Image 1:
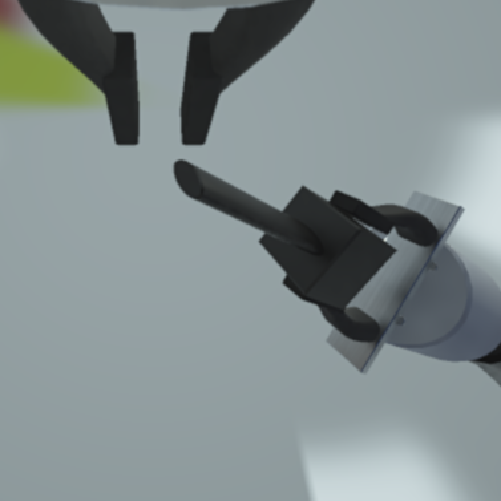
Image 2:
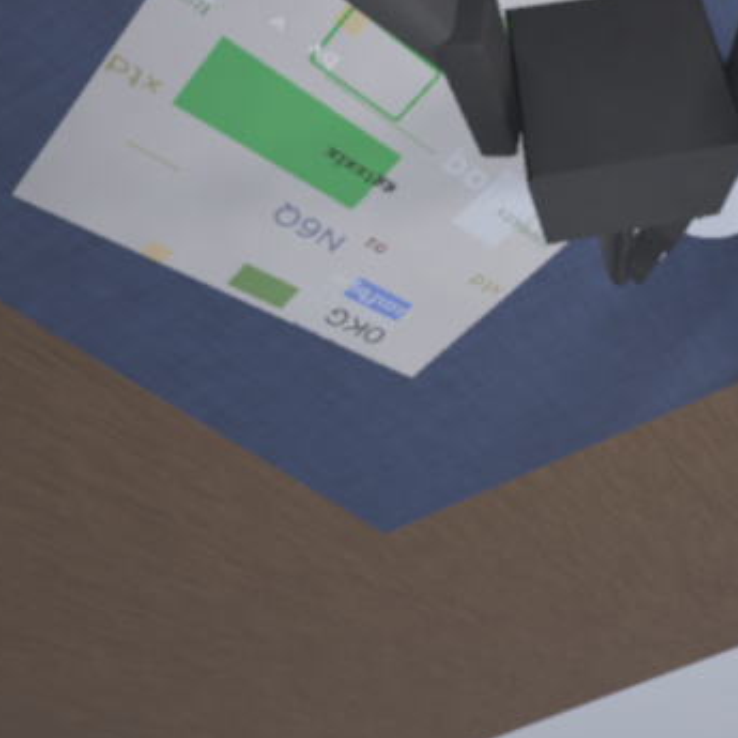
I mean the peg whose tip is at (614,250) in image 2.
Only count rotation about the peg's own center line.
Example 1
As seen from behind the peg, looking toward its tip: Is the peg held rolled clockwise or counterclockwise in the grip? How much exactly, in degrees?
counterclockwise, 11°

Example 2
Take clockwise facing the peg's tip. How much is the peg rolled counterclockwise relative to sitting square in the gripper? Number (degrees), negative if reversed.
-11

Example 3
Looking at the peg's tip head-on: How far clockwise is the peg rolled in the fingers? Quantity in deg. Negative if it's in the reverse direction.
11

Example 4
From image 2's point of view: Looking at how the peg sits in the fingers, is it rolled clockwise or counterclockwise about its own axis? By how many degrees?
counterclockwise, 11°
